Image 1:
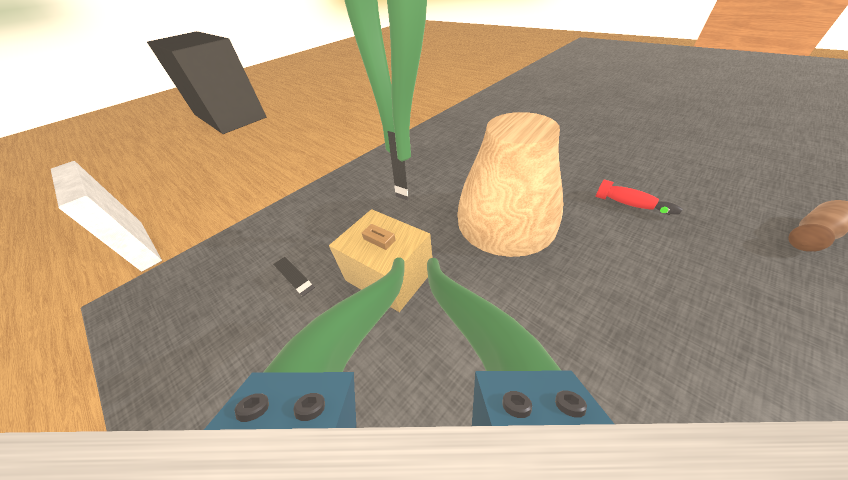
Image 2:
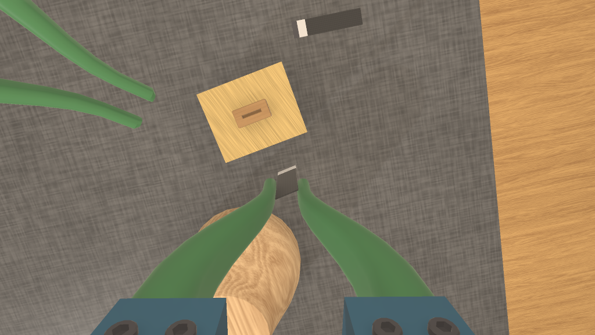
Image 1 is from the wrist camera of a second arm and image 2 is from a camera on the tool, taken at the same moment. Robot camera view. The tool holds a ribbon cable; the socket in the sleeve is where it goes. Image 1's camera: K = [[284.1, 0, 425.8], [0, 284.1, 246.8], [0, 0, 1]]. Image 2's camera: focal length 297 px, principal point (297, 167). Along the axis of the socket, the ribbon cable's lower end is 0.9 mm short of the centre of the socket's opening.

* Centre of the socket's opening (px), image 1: (377, 233)
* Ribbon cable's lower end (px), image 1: (402, 198)
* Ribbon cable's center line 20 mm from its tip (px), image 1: (399, 175)
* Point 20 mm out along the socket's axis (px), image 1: (371, 210)
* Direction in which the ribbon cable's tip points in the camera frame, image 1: [0.03, 0.71, 0.71]
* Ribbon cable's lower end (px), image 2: (286, 167)
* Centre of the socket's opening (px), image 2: (251, 113)
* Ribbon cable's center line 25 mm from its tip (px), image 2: (286, 179)
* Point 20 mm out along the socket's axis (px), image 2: (247, 113)
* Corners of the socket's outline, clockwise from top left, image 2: (241, 115), (260, 108), (261, 111), (242, 118)
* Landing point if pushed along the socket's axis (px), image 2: (286, 167)
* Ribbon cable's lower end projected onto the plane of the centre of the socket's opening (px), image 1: (402, 199)
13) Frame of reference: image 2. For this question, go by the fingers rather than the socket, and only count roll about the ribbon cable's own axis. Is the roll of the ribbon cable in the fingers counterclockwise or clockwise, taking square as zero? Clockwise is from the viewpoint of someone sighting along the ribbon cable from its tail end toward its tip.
Counterclockwise
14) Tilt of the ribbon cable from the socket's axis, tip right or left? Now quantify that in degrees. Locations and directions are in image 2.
0 degrees
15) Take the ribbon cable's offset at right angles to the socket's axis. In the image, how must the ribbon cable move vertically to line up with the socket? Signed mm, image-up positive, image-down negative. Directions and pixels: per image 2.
+33.1 mm
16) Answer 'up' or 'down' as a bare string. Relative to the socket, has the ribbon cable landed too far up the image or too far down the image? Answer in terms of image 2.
down
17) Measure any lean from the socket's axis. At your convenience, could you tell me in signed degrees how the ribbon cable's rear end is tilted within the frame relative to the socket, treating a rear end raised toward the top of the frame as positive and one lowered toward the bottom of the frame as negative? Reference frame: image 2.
-3°
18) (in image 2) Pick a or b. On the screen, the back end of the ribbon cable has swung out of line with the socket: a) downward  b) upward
a
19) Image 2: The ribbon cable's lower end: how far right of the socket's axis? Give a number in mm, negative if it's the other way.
20.9
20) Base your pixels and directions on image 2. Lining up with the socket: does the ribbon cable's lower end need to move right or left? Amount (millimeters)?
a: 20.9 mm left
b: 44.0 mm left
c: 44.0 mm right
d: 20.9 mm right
a
